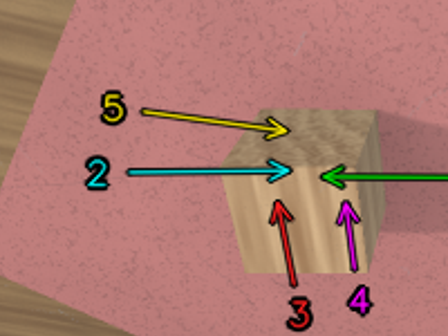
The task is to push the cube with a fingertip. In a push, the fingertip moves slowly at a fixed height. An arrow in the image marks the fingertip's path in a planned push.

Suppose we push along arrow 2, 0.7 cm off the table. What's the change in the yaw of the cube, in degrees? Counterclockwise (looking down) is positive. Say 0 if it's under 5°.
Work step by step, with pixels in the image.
The push goes from (129, 172) to (288, 170).
In the image, it goes mostly right.
The center of mass is at (313, 188). Projected to the push's height, it's at (321, 169).
The push's line passes through the center of mass.
Pushing right, through the center of mass, slides it with almost no turn.
Answer: 0
